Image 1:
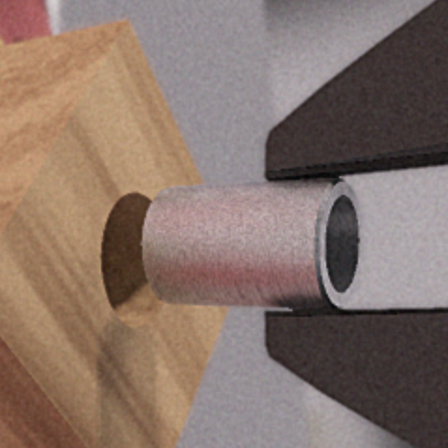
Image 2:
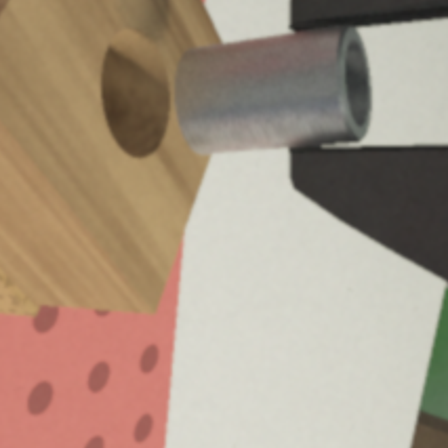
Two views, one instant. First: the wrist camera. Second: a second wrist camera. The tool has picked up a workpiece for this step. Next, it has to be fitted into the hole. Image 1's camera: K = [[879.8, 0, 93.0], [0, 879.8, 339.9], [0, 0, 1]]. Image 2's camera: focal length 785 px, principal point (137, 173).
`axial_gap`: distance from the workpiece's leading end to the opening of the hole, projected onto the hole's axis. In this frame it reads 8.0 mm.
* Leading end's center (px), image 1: (173, 245)
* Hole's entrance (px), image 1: (138, 260)
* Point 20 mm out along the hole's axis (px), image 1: (270, 256)
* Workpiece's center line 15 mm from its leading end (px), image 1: (278, 244)
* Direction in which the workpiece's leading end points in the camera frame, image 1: [-0.81, -0.06, 0.58]
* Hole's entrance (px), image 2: (137, 93)
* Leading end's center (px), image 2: (199, 101)
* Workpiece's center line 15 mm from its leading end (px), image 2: (298, 90)
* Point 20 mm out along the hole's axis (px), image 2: (264, 81)
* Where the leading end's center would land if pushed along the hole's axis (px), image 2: (152, 105)
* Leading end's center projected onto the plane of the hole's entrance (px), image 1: (122, 247)
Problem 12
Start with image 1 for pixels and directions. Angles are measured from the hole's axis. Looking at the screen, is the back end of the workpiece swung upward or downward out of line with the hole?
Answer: downward
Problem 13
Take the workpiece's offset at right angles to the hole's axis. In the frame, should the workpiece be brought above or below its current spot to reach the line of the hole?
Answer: Below
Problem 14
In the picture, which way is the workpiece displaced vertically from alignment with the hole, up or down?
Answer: Up
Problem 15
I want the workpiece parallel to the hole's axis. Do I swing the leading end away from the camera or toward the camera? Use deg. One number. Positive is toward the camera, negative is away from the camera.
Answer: 2
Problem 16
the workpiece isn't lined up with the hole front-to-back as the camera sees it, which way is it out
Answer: forward, toward the camera
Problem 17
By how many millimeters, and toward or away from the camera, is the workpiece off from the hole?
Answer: 4.0 mm toward the camera.
